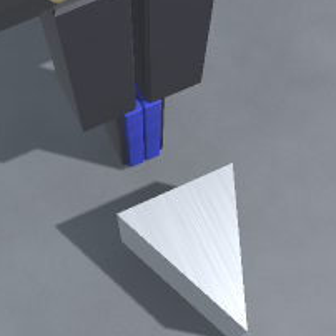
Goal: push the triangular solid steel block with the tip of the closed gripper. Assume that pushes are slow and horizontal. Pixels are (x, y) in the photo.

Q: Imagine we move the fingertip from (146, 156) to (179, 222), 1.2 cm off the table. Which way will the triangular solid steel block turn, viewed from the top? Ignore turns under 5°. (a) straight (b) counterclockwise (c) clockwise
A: a
